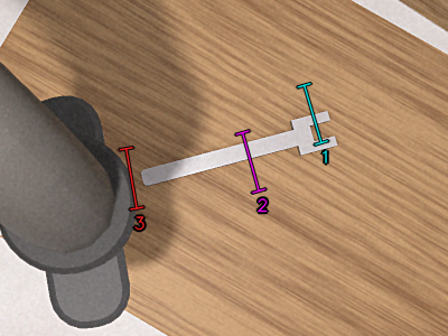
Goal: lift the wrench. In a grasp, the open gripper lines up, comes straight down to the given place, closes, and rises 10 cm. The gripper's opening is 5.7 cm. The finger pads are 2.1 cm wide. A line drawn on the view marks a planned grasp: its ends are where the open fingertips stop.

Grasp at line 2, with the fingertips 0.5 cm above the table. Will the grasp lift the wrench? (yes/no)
yes
